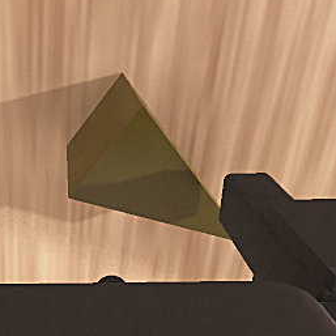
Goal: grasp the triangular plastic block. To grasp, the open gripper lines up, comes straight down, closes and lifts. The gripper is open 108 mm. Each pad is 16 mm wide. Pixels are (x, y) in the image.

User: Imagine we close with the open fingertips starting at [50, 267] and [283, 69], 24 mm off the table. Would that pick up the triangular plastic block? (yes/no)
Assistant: yes
